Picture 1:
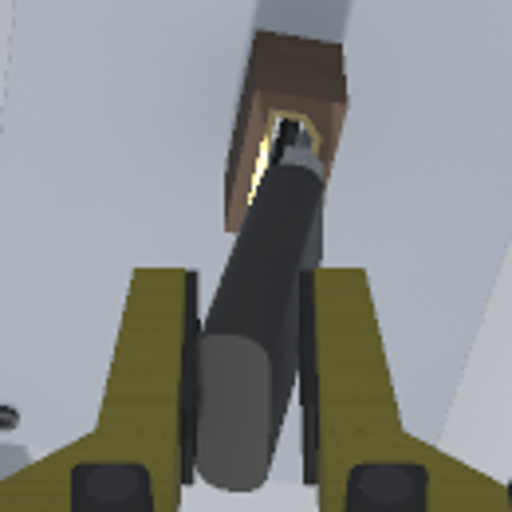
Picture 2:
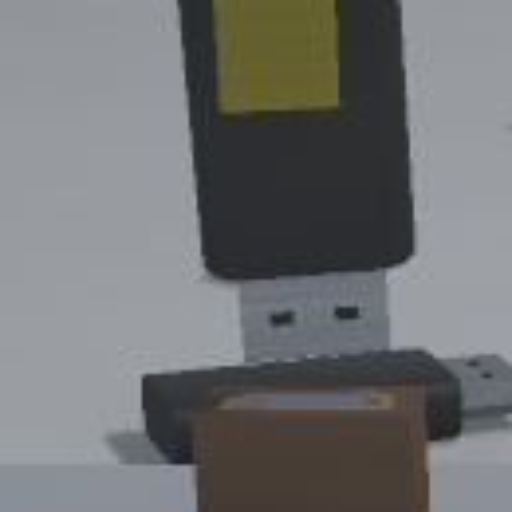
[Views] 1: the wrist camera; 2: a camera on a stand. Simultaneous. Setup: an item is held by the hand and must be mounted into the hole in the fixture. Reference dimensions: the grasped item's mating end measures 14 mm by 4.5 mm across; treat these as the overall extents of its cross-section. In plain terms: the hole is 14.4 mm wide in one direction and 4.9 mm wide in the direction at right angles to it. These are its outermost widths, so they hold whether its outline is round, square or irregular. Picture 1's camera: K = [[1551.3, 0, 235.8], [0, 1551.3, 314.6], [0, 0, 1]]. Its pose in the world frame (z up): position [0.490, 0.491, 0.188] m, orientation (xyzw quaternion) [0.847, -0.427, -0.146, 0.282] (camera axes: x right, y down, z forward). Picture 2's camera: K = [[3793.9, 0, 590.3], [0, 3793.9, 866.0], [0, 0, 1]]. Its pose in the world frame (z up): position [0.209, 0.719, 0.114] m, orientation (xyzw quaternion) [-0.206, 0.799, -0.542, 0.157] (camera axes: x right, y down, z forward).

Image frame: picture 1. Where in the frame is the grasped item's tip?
(303, 197)

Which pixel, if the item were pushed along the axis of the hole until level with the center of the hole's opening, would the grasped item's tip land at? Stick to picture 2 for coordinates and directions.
(319, 394)

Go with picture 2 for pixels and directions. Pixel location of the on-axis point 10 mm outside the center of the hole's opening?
(303, 297)

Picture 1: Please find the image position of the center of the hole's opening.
(284, 170)

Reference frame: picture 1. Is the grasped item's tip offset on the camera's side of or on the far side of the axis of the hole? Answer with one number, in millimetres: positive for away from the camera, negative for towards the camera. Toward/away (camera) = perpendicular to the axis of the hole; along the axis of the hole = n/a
+1

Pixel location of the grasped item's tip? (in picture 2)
(316, 347)

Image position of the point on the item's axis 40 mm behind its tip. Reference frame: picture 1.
(237, 398)

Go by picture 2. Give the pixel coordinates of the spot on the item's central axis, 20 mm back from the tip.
(301, 150)

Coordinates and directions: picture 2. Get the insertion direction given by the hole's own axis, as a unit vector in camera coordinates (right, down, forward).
[0.03, 0.93, 0.36]

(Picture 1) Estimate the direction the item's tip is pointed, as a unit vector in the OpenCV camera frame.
[0.20, -0.57, 0.80]

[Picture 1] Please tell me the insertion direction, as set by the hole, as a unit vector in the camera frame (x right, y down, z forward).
[0.01, -0.60, 0.80]

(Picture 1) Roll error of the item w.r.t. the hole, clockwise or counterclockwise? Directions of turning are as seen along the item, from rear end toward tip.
Counterclockwise

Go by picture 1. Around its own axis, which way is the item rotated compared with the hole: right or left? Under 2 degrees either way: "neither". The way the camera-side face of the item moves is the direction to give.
Left

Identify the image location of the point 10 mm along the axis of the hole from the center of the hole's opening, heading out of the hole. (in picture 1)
(286, 215)

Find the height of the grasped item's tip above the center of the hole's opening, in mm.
5 mm

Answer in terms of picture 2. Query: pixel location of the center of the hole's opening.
(309, 400)

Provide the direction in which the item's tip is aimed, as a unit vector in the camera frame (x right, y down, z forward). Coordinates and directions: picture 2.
[0.03, 0.84, 0.54]

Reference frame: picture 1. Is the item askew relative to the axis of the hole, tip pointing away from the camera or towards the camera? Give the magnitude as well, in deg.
Away, 2 degrees

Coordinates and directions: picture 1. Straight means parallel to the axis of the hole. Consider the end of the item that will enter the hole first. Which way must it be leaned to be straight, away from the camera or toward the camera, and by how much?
Toward the camera, 2°

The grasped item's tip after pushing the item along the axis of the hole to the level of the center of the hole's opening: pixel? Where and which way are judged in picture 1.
(302, 177)

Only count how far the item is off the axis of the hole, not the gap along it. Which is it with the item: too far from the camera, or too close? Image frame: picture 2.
Too far from the camera, 2 mm.
